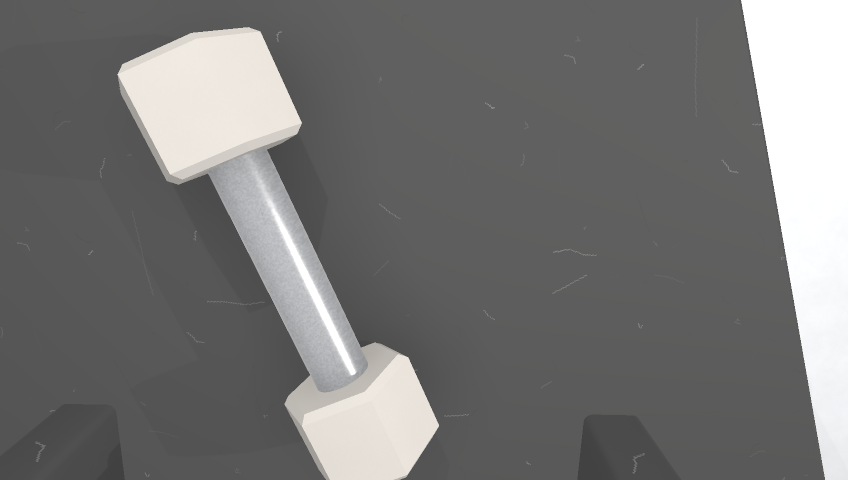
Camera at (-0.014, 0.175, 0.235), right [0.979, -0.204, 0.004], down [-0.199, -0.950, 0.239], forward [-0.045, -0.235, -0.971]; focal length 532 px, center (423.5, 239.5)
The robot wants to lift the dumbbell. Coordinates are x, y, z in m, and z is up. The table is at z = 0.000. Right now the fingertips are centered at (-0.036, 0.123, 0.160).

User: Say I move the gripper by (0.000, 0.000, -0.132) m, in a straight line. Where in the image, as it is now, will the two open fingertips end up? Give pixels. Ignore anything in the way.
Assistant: (302, 250) and (484, 254)

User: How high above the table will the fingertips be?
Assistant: 0.028 m

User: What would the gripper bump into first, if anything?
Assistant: The dumbbell
